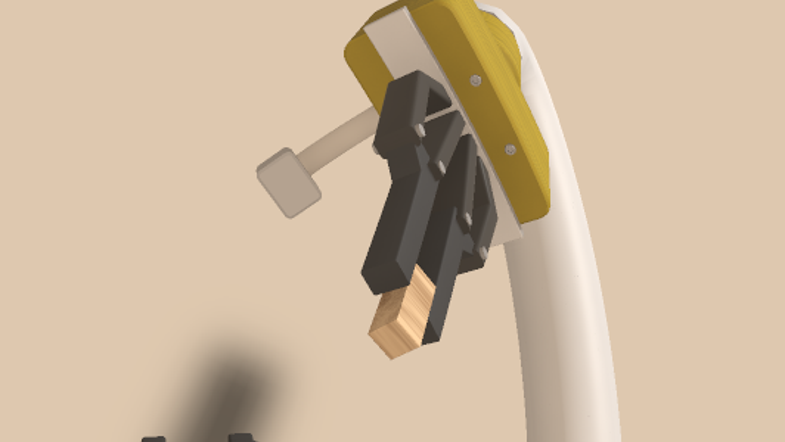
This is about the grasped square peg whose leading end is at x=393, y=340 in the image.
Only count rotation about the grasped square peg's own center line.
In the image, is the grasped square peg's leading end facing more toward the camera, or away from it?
Toward

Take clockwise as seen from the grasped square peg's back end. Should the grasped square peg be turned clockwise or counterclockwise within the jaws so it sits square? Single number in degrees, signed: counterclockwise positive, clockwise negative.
12
